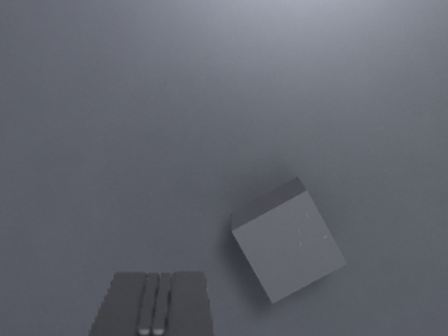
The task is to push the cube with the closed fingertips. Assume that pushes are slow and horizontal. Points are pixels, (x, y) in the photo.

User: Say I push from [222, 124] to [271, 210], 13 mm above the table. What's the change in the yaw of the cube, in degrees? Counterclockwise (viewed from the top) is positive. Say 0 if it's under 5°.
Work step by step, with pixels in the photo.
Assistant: In the photo, it goes mostly down.
The center of mass is at [285, 237].
The push's line passes through the center of mass.
Pushing down, through the center of mass, slides it with almost no turn.
Answer: 0
